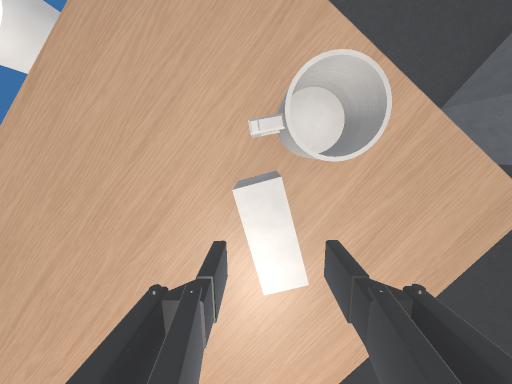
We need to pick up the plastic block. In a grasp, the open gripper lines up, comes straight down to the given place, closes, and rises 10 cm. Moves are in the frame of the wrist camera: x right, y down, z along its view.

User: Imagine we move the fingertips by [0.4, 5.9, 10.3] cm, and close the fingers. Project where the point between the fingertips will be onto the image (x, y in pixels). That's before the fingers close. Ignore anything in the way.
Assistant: [271, 283]

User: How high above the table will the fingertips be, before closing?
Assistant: 2.8 cm

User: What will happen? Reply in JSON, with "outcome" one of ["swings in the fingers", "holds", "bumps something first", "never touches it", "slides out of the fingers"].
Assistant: {"outcome": "slides out of the fingers"}

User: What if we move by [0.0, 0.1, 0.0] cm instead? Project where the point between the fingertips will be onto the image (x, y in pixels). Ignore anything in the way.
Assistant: [275, 260]

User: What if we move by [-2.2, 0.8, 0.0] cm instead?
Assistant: [240, 272]
